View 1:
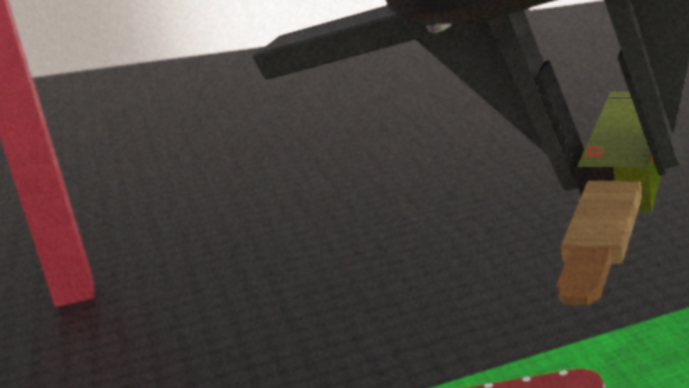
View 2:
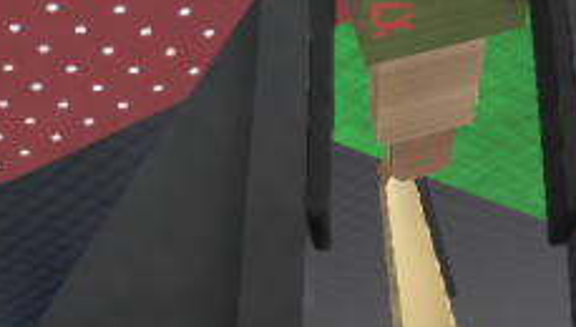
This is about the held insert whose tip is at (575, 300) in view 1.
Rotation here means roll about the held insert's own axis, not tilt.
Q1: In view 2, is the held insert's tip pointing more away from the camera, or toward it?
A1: Away
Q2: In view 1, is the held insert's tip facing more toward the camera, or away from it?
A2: Toward
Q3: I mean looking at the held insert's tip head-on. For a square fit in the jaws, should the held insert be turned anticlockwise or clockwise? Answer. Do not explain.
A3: Anticlockwise
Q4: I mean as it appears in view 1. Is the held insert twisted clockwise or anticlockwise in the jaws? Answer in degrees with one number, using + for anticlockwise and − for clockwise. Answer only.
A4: -15
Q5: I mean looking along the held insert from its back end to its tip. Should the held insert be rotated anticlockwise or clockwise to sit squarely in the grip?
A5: Clockwise
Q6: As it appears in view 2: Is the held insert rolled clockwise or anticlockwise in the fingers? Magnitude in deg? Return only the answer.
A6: 15° anticlockwise
